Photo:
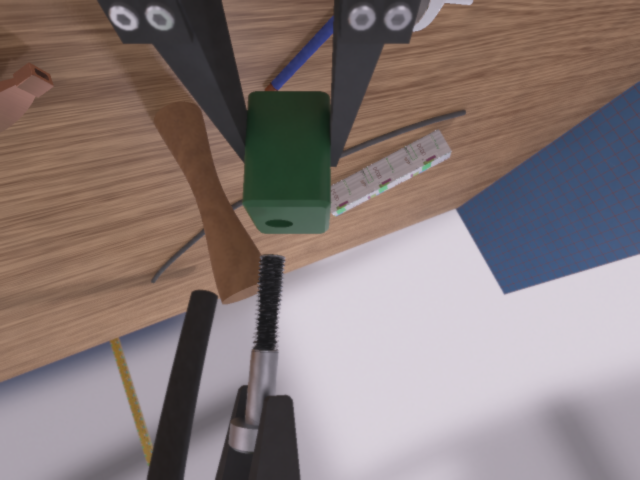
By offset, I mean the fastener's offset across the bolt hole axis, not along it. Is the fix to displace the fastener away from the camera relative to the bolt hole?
No
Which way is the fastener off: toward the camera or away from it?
Away from the camera, 5.0 mm.
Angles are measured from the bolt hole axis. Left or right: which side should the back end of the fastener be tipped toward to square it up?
Right
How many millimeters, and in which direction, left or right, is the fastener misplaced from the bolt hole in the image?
2.3 mm, left
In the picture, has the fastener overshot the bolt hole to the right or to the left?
It has overshot to the left.
